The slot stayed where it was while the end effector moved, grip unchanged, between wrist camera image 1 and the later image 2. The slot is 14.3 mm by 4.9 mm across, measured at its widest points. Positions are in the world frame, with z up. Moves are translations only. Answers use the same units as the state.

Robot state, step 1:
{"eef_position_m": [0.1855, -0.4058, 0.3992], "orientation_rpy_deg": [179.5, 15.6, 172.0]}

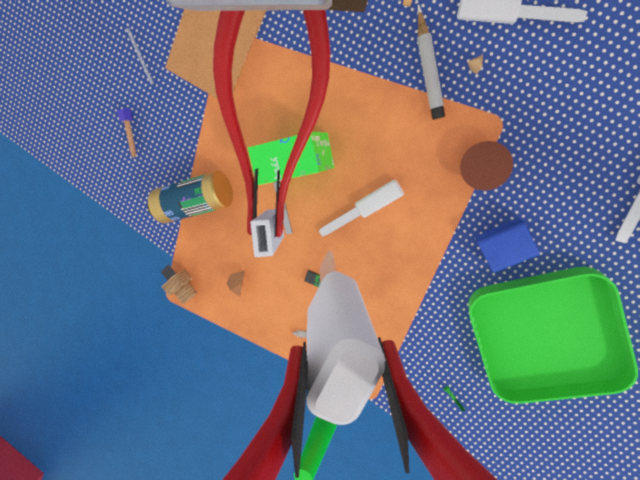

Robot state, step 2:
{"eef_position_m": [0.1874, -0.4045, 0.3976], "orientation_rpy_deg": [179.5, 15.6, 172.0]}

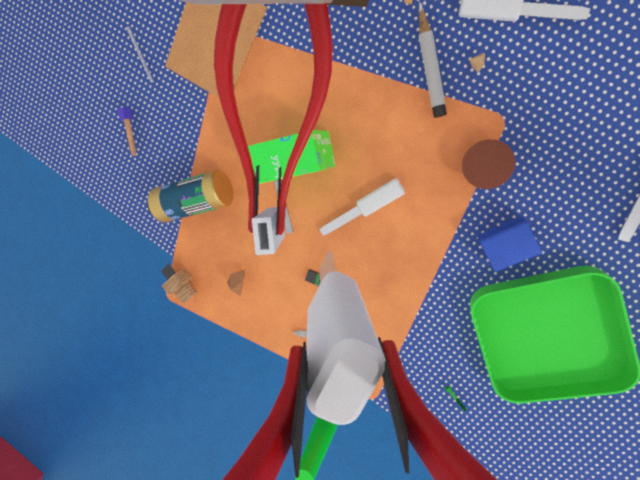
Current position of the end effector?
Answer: [0.1874, -0.4045, 0.3976]
